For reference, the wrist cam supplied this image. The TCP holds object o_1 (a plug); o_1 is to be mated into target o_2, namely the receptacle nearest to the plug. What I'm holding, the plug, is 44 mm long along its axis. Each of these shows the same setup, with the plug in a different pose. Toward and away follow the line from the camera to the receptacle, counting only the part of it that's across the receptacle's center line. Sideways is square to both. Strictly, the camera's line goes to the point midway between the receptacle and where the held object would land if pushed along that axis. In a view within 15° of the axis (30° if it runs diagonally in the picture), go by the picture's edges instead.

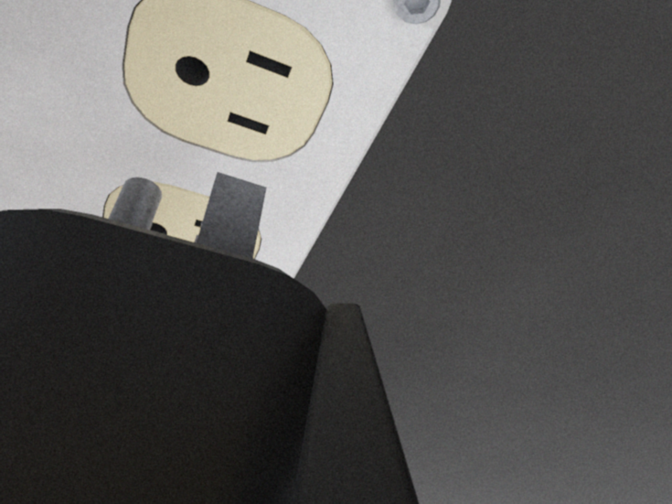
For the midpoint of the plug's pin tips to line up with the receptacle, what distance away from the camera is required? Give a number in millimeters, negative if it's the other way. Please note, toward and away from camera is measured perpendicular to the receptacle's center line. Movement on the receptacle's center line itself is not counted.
0
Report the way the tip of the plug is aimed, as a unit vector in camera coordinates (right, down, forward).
[0.01, -0.74, 0.68]
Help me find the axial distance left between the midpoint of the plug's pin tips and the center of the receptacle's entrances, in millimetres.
28 mm

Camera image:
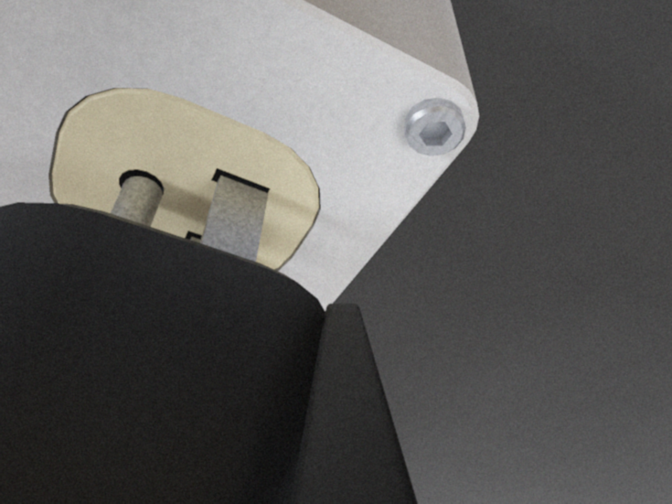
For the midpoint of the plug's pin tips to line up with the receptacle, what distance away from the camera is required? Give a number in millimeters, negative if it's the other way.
0
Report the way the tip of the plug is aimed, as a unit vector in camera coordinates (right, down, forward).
[0.00, -0.72, 0.69]
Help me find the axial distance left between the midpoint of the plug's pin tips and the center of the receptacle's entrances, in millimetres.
0 mm

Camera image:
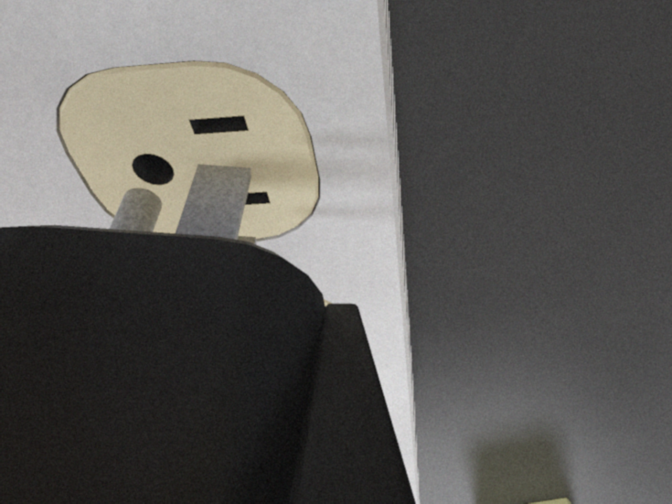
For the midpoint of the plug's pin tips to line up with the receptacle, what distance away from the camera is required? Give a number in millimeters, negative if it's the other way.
-1
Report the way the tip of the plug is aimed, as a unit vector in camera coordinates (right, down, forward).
[0.01, -0.74, 0.68]
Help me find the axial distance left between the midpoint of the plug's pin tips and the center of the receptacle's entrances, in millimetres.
5 mm

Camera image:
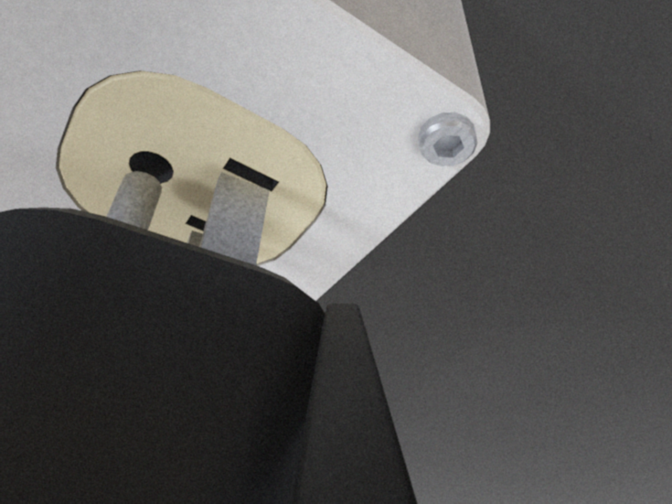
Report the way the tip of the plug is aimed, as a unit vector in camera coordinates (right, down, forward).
[0.01, -0.76, 0.65]
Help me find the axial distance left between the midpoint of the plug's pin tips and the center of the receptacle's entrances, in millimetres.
2 mm
